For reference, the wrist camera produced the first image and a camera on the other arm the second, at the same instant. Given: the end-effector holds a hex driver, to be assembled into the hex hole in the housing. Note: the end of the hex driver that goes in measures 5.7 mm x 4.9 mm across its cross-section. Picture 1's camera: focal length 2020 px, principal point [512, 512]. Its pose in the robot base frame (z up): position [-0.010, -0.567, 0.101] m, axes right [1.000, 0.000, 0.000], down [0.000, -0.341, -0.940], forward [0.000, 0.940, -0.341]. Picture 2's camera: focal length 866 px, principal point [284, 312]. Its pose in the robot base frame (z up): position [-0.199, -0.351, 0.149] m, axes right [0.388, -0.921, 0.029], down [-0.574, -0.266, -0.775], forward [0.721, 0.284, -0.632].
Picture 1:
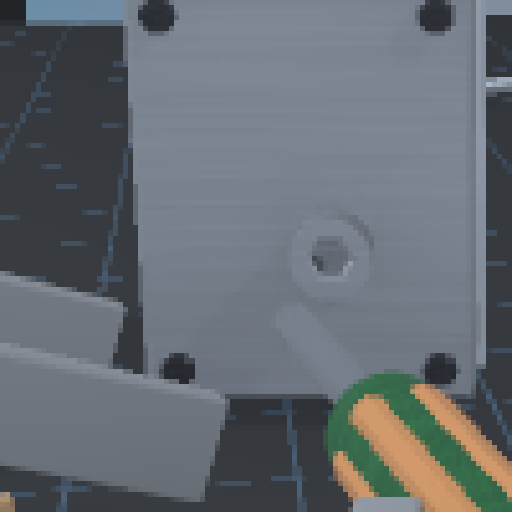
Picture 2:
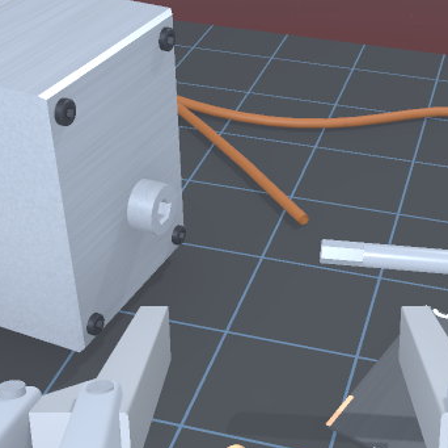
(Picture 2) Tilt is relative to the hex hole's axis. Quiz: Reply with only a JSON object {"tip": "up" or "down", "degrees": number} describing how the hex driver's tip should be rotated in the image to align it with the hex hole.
{"tip": "up", "degrees": 10}

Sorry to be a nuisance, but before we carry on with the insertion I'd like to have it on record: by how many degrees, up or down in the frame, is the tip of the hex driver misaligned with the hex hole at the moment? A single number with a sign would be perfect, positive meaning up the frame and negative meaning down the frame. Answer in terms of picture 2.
-10°

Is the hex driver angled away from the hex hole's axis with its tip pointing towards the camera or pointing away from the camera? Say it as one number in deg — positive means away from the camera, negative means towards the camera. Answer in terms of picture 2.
-15

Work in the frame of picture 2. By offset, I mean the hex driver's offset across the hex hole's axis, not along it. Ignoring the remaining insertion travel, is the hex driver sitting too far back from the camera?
No.

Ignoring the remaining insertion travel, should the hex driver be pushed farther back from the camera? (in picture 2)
Yes.

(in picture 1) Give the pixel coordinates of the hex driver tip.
[292, 320]

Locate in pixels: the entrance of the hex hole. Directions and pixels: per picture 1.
[330, 260]

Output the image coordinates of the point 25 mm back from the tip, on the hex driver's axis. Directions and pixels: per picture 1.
[335, 371]

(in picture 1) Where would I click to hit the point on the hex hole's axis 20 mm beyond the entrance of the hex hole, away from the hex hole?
[319, 290]

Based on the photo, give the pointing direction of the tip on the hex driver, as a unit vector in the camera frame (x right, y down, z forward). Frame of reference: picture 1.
[-0.31, -0.34, 0.89]

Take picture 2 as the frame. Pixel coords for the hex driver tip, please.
[320, 251]

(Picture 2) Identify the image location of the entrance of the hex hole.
[164, 210]

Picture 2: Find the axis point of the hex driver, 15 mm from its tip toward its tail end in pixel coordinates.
[384, 256]

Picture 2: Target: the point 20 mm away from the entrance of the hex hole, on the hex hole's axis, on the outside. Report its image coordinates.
[236, 229]

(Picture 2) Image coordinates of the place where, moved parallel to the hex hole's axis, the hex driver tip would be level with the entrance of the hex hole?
[160, 208]

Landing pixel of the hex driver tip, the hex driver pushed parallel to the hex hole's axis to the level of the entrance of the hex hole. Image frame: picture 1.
[320, 252]

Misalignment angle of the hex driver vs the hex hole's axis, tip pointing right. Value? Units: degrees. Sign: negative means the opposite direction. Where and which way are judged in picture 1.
-18

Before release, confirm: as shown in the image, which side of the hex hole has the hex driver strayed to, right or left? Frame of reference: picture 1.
Left

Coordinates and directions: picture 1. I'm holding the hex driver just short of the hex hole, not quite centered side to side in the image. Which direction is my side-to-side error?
Leftward.
